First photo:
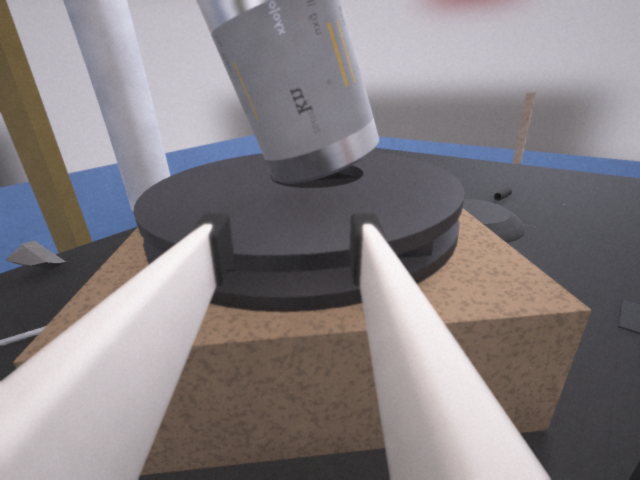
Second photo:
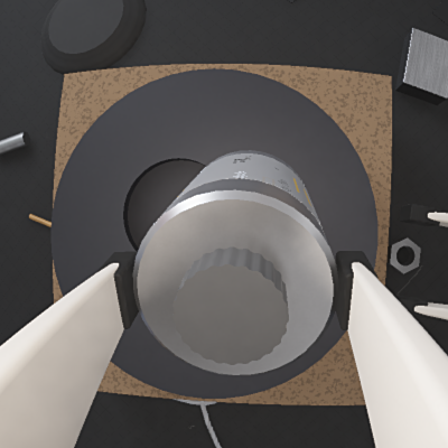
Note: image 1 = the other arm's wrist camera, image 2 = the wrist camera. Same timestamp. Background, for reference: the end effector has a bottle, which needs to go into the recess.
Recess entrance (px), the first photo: [316, 173]
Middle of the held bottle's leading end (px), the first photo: [325, 160]
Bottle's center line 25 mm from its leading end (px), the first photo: [310, 115]
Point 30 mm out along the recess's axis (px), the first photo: [314, 128]
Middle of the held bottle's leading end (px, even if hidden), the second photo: [248, 210]
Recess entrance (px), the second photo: [176, 214]
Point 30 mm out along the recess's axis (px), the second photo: [163, 212]
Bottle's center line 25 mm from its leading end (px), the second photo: [245, 225]
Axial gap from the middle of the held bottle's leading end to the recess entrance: 18.9 mm
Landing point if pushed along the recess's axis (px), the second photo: [249, 211]
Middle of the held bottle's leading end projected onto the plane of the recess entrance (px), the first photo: [326, 192]
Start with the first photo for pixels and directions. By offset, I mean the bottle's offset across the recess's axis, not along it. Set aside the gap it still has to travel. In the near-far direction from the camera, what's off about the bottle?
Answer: It's too near the camera.
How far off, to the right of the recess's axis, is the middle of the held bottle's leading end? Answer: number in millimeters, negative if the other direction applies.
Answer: 5.8
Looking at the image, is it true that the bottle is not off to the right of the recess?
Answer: No
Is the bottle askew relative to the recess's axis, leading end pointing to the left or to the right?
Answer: Right
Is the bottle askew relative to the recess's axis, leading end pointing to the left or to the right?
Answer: Right
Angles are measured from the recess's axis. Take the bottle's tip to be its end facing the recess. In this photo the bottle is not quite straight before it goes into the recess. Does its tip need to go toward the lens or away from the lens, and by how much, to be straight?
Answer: Toward the lens, 1.5°
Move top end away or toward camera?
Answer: away
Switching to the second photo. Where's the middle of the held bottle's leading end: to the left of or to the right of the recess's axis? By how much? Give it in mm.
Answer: 41.5 mm right
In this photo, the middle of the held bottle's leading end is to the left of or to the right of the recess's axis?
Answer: Right
